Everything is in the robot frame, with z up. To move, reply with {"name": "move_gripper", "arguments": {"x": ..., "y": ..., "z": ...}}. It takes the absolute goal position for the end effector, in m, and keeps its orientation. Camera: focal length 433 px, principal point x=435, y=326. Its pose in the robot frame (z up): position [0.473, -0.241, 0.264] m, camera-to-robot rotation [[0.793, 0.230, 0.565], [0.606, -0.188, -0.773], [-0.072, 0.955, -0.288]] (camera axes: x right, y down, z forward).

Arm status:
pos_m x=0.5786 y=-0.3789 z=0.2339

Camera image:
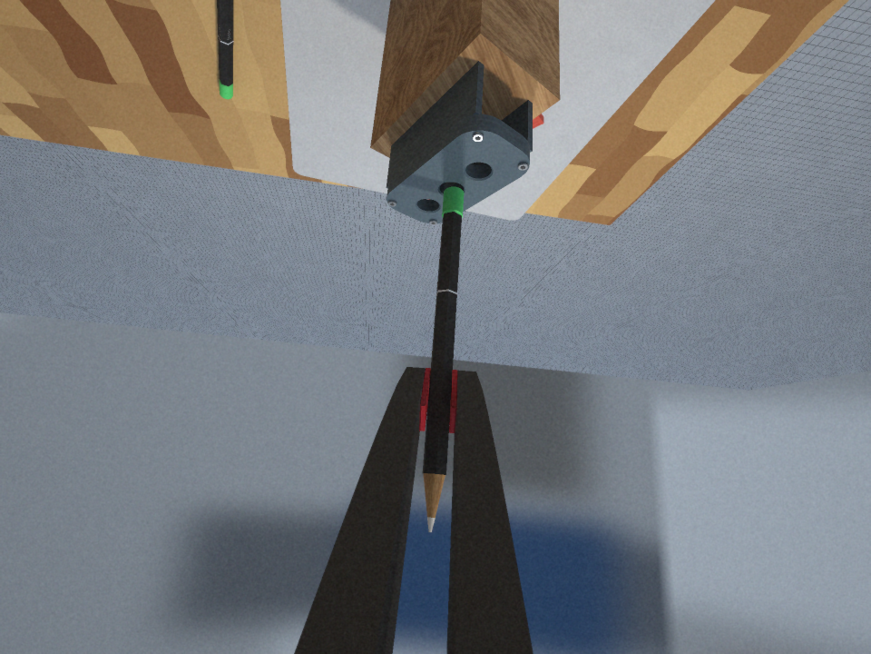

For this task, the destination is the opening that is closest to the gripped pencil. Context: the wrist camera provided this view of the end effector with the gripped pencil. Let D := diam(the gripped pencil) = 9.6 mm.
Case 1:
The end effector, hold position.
{"name": "move_gripper", "arguments": {"x": 0.5786, "y": -0.3789, "z": 0.2339}}
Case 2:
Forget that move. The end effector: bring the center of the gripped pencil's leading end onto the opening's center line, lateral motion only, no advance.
{"name": "move_gripper", "arguments": {"x": 0.5774, "y": -0.3793, "z": 0.2339}}
